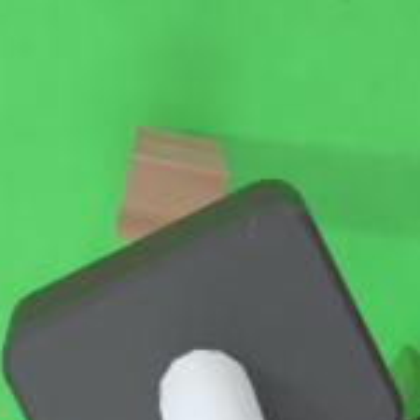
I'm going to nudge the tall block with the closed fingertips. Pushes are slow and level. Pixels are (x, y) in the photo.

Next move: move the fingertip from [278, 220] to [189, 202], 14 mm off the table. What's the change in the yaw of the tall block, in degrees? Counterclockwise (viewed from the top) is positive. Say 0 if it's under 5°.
-45
